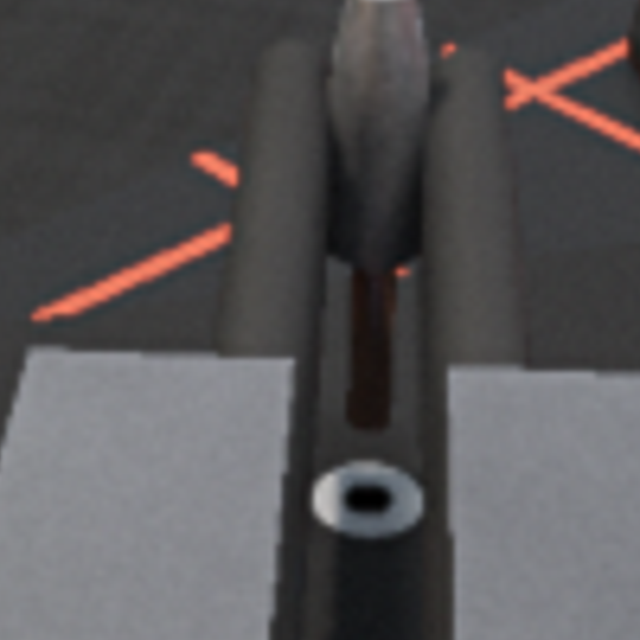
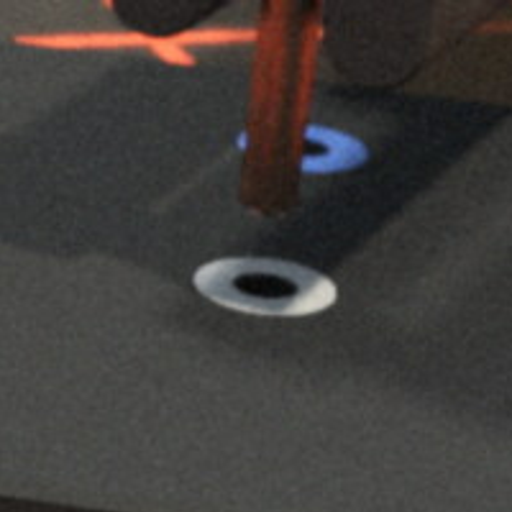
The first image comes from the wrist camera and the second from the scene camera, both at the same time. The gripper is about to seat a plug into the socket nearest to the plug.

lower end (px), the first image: [368, 425]
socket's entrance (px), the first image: [368, 499]
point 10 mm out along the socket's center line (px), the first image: [371, 401]
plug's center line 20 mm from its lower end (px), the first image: [374, 224]
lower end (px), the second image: [266, 209]
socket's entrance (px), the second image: [265, 286]
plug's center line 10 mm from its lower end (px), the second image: [283, 66]
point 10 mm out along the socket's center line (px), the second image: [281, 148]
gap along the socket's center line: 6.3 mm
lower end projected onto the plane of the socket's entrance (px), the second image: [256, 295]
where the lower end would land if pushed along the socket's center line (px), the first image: [366, 485]

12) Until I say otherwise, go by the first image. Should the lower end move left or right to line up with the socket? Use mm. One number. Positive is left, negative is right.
-0.1

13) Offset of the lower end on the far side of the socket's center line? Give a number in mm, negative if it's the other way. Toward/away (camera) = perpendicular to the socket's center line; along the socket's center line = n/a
1.9

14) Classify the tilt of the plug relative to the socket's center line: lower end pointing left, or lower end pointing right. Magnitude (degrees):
0.0°
